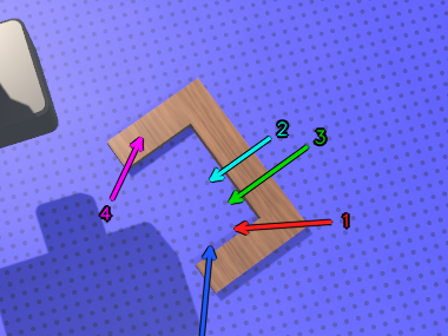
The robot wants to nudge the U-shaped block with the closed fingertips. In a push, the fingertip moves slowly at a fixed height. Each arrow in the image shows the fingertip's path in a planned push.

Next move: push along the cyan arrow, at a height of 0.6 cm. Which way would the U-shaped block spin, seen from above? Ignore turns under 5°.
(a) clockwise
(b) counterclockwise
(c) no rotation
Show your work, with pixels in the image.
The push goes from [269, 138] to [211, 179].
In the image, it goes mostly left.
The center of mass is at [217, 176].
The push's line passes through the center of mass.
Pushing left, through the center of mass, slides it with almost no turn.
Answer: c
